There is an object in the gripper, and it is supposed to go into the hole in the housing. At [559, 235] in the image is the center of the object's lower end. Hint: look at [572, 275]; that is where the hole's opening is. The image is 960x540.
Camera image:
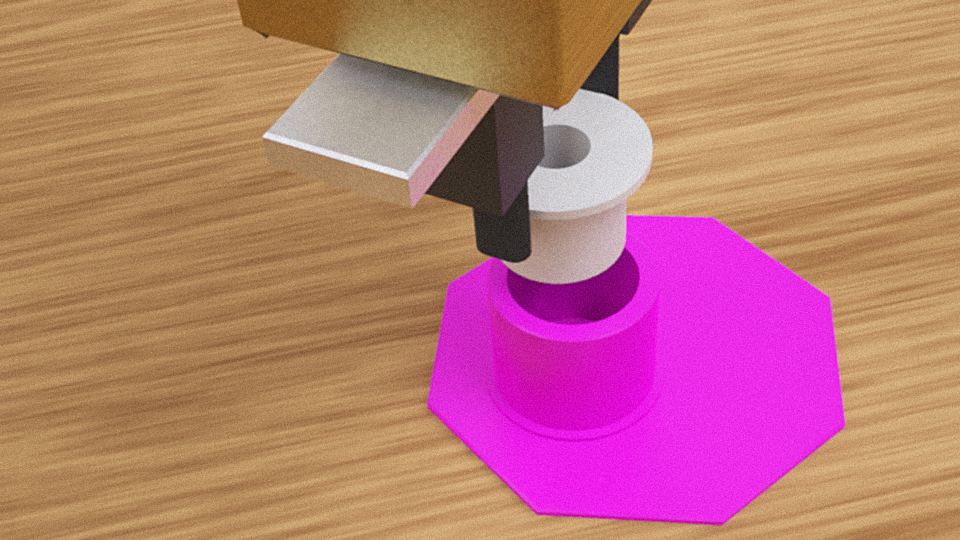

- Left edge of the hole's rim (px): [506, 277]
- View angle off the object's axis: 46 deg
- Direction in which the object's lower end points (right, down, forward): [0.07, 0.70, 0.71]
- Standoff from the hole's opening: 8 mm
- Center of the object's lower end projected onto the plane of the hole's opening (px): [560, 263]
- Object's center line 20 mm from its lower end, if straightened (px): [557, 157]

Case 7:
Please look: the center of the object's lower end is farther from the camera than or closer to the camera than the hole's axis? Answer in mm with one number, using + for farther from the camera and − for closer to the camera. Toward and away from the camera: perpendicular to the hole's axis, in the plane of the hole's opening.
4

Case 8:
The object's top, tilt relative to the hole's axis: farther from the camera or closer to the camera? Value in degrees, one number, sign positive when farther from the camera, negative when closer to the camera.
-1

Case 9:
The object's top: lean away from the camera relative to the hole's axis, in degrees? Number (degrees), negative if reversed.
-1
